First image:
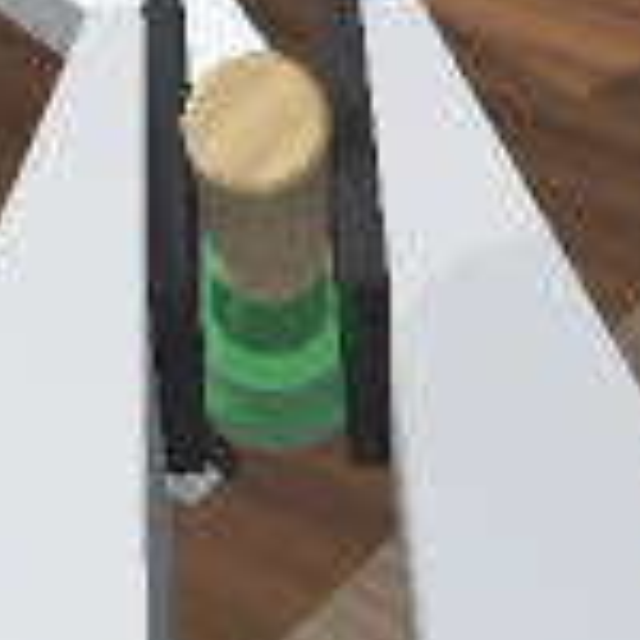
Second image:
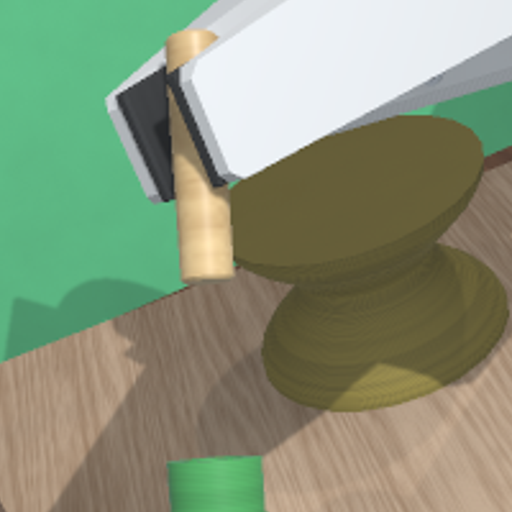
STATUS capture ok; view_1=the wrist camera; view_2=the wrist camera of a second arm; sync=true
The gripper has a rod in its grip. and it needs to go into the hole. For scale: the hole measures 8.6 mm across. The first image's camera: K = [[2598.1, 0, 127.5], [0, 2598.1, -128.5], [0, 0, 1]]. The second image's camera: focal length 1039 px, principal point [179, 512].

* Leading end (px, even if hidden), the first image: [268, 245]
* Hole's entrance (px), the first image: [270, 295]
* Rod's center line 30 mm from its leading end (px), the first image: [257, 131]
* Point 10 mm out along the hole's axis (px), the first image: [269, 269]
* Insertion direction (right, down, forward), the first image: [0.06, 0.33, 0.94]
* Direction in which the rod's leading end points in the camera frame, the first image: [0.07, 0.33, 0.94]
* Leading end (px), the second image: [207, 281]
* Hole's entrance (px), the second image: [214, 459]
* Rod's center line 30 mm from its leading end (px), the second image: [193, 56]
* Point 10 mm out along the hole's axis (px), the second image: [209, 387]
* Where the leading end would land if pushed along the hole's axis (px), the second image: [219, 458]
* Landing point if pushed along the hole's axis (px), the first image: [272, 312]

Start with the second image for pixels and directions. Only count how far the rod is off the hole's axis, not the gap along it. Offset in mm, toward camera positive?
-0.9 mm

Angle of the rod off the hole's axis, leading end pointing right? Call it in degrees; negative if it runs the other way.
0
